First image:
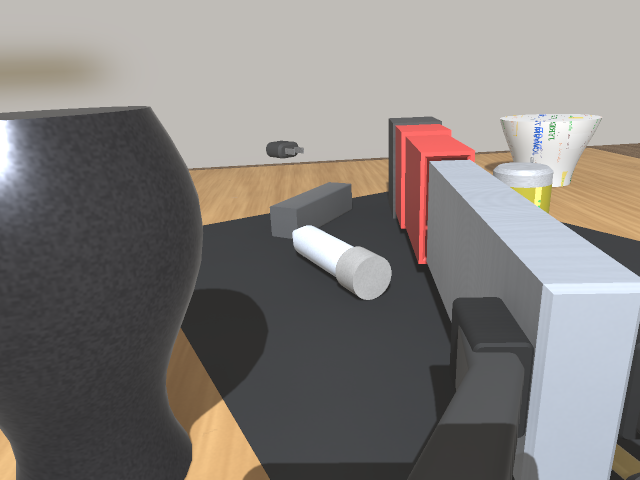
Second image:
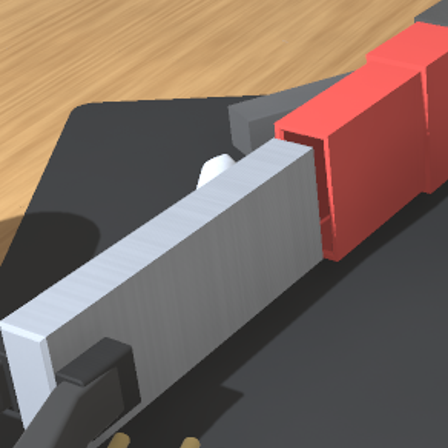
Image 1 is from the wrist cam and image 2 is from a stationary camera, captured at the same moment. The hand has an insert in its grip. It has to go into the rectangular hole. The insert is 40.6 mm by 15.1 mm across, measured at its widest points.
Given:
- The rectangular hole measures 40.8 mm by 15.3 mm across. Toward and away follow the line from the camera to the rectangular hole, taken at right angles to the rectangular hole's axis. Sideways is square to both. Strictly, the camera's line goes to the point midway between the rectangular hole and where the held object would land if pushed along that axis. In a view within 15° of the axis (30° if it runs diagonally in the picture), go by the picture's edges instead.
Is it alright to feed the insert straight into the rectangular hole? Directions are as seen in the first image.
Yes. It's lined up and straight, so push it straight in.
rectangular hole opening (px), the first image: (445, 209)
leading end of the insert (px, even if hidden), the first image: (446, 211)
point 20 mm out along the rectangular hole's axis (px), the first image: (456, 224)
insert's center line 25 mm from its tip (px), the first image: (460, 231)
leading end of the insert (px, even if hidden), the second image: (300, 197)
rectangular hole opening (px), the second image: (306, 193)
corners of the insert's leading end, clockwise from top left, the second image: (279, 140), (312, 148), (321, 253), (290, 244)
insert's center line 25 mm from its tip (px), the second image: (253, 233)
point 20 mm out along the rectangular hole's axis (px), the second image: (269, 221)
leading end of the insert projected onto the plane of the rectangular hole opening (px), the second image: (306, 193)
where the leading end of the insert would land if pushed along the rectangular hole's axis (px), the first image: (445, 209)
